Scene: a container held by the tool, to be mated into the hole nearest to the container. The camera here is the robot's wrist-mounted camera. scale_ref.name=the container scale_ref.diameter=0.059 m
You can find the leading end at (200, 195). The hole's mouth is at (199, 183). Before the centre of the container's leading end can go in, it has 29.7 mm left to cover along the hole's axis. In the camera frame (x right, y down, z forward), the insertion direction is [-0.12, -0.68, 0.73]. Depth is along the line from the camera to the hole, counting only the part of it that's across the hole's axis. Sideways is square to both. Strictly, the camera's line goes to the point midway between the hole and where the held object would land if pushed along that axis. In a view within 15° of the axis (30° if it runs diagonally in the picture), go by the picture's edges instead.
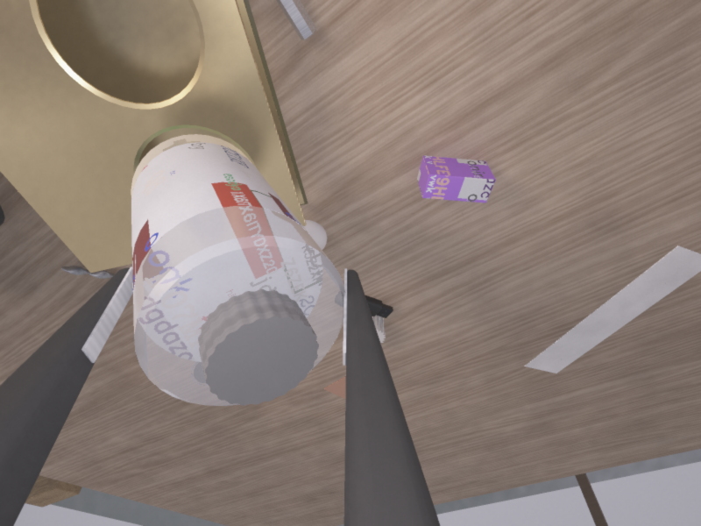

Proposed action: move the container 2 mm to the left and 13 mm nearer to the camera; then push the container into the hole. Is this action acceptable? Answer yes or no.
No. That move goes the wrong way. Swing the container's rear end 12.1 degrees to the left and 16.2 degrees further from the camera, pivoting on its leading end. Move the container 2 mm to the left and 13 mm further from the camera. Then slide it straight in.
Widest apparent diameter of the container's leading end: 120 px
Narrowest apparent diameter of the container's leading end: 108 px
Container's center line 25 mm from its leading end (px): (208, 216)
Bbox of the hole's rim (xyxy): [138, 129, 256, 228]
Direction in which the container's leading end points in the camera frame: [-0.42, -0.50, 0.76]
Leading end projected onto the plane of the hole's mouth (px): (208, 165)
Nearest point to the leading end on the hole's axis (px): (190, 214)
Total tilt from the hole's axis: 20.1 degrees
